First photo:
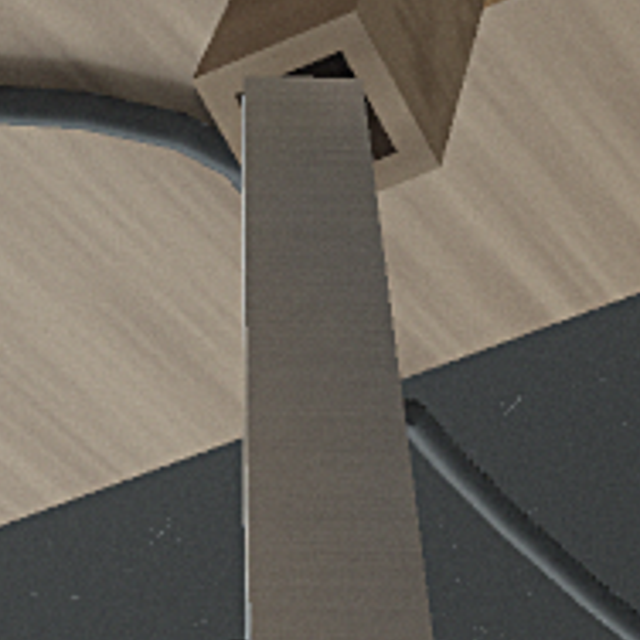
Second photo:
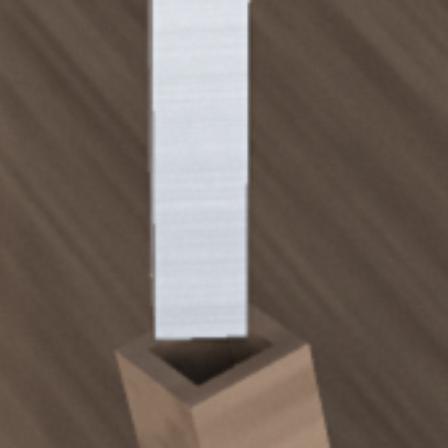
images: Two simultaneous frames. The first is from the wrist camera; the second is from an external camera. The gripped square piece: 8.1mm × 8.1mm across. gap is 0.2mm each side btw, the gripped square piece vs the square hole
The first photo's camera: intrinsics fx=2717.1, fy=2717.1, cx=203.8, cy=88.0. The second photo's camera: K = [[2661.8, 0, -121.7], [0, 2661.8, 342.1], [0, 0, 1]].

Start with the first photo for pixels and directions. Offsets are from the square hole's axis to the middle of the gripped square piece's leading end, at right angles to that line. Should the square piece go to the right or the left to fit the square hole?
It should go to the right.
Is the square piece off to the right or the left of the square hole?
It's off to the left.
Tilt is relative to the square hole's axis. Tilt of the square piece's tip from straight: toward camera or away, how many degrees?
Away, 8°
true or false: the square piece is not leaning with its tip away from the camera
false
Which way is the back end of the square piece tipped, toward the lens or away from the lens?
Toward the lens
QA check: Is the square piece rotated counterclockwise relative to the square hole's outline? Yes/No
No
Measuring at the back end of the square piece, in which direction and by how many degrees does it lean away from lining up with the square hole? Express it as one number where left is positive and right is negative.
-9°
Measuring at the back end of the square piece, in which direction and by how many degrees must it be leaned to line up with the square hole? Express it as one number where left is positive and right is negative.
+9°
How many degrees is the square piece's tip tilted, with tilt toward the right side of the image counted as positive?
-9°
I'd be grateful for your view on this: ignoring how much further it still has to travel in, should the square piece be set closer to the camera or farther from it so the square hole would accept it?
farther
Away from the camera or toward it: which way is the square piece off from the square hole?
toward
